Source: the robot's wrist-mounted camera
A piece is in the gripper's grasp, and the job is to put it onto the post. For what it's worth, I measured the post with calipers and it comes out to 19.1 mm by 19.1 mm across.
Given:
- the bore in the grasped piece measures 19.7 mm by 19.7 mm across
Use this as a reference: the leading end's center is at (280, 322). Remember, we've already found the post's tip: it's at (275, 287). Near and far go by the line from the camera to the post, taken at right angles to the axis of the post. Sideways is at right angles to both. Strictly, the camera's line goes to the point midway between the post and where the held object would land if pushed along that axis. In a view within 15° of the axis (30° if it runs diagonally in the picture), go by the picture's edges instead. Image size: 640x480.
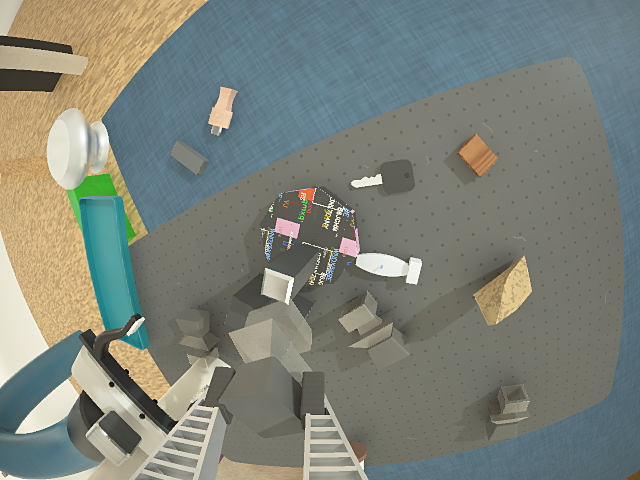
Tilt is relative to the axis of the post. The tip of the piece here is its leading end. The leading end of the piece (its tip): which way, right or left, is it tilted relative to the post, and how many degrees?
Left, 17.9°
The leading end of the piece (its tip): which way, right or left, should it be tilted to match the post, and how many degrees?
Right, 17.9°
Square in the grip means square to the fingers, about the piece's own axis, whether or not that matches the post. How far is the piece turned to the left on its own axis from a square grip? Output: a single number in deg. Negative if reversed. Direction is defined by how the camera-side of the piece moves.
25.3
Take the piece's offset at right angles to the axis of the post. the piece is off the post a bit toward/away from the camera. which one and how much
away, 4.1 mm
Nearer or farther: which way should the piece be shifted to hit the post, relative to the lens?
Nearer
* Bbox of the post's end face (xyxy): [262, 272, 289, 302]
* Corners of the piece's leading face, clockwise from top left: (247, 312), (290, 296), (312, 331), (272, 344)
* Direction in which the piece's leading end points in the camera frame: [0.00, -0.43, 0.90]
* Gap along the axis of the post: 17.4 mm
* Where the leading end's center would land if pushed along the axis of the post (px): (290, 308)
